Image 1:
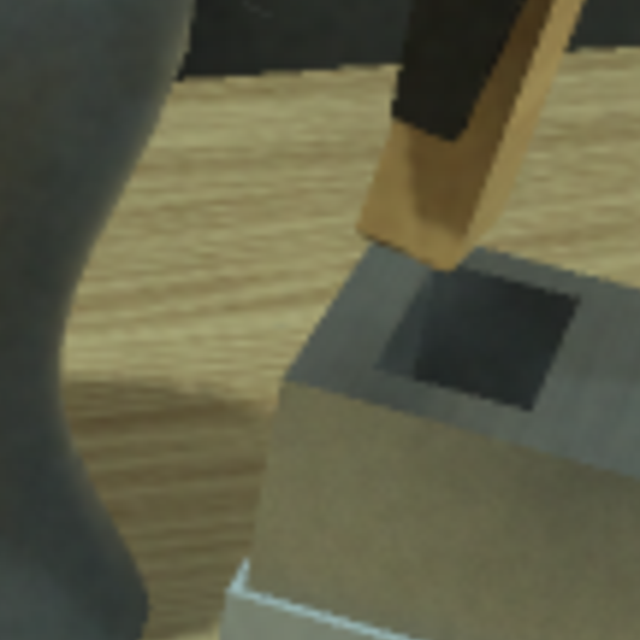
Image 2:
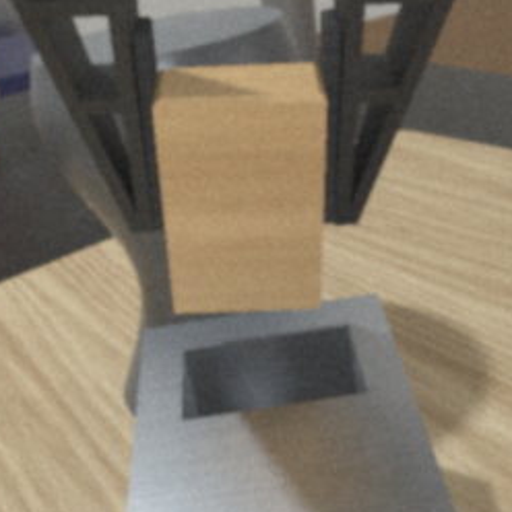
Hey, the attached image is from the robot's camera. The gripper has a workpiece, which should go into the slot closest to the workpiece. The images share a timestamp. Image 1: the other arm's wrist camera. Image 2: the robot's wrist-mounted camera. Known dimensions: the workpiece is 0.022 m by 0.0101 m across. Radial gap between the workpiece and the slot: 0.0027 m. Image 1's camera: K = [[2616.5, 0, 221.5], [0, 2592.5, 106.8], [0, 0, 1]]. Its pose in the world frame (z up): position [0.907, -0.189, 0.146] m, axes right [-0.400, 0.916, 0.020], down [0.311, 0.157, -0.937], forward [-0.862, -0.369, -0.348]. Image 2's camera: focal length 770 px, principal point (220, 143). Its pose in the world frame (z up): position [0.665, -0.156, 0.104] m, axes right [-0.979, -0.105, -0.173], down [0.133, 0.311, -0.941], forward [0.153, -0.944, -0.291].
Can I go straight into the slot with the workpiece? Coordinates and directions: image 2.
No. Swing the workpiece's tail end 7° left and 8° away from the camera, pivoting on its tip. Twist it 3° counterclockwise, as seen from its tail end. Shift the workpiece 7 mm toward the camera. Then guide it straight in.
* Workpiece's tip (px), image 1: (428, 228)
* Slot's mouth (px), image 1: (481, 331)
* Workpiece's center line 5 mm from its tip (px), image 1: (445, 183)
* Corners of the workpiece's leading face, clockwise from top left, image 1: (362, 237), (413, 189), (489, 220), (444, 271)
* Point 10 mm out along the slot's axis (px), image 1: (500, 242)
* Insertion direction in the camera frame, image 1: [-0.15, 0.91, 0.38]
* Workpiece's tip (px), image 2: (246, 291)
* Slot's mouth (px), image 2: (269, 370)
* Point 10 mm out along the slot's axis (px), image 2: (259, 318)
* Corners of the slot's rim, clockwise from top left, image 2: (182, 350), (348, 324), (368, 392), (181, 421)
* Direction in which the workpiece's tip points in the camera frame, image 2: [0.05, 0.84, 0.53]
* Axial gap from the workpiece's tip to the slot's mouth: 10 mm
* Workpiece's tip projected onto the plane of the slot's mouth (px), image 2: (256, 342)
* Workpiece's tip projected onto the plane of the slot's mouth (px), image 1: (410, 319)
